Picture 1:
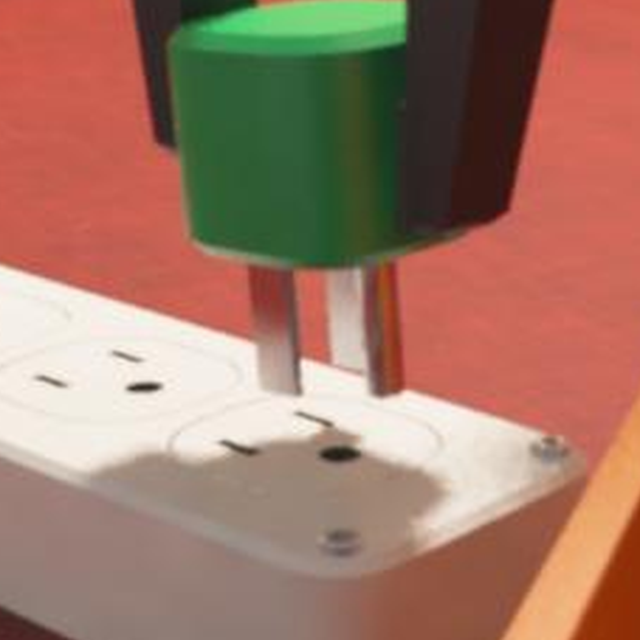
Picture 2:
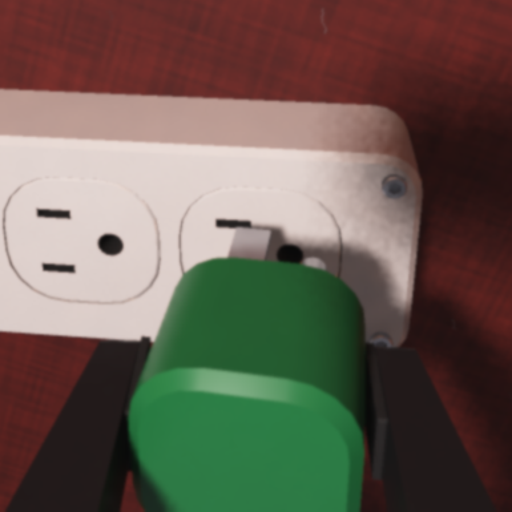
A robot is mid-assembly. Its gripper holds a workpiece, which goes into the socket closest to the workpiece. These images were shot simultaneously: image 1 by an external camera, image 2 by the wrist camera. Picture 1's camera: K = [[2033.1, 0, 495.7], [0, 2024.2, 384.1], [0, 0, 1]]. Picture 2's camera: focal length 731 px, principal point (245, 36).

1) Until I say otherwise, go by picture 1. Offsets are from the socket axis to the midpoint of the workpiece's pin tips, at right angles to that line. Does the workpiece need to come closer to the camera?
No.

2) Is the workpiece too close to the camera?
Yes.

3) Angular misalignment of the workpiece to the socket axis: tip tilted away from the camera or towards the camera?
towards

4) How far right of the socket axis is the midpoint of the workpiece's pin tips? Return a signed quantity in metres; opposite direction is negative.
0.0055

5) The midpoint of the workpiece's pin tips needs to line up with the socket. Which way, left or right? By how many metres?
left, 0.0055 m
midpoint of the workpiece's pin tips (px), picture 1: (349, 388)
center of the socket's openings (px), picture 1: (305, 442)
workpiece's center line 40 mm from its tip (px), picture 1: (323, 54)
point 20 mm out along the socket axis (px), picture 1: (300, 285)
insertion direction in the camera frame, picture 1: [0.00, 0.94, 0.35]
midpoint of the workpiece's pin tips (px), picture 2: (281, 263)
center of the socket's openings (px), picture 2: (259, 253)
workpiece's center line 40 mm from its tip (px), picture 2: (246, 451)
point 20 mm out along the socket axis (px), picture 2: (251, 326)
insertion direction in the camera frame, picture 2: [0.09, -0.33, 0.94]
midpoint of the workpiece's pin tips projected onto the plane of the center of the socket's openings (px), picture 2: (282, 240)
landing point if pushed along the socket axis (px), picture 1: (351, 443)

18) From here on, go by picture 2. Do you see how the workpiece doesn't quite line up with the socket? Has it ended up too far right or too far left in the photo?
It's ended up too far right.

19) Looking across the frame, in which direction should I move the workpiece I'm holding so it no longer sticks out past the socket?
To the left.
